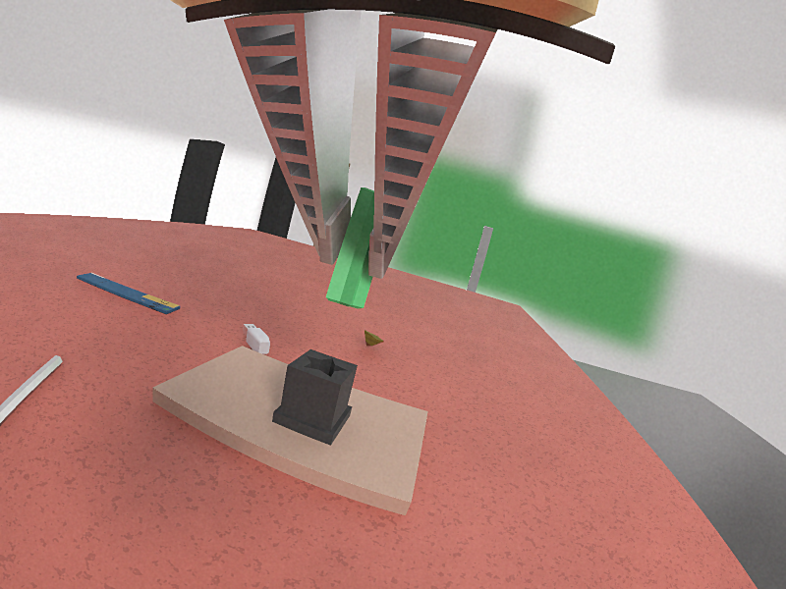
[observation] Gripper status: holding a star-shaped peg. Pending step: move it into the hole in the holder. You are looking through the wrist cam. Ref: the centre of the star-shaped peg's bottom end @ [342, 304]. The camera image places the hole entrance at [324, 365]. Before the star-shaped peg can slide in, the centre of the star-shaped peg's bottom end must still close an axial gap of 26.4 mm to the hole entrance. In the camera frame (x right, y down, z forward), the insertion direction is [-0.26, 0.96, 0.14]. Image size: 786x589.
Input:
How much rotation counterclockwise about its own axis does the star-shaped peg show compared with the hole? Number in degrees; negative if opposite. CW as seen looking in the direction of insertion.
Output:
0
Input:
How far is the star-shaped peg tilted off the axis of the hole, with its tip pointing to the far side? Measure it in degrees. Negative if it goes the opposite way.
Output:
-10
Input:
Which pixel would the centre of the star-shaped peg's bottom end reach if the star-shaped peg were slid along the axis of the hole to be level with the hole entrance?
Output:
[328, 361]
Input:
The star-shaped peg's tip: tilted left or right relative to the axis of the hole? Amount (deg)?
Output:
3° left
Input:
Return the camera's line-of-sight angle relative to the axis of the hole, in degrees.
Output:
66
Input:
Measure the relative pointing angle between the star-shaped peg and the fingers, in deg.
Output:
51
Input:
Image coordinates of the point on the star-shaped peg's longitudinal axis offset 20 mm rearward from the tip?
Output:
[356, 258]
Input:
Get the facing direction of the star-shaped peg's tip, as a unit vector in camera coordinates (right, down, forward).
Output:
[-0.29, 0.96, -0.04]
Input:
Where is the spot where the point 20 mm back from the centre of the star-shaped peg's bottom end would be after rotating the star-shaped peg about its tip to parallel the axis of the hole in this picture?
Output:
[353, 257]
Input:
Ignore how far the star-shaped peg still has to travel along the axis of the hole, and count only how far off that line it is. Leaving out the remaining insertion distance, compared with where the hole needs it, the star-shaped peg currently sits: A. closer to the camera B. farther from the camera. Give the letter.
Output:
B
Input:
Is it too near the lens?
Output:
No
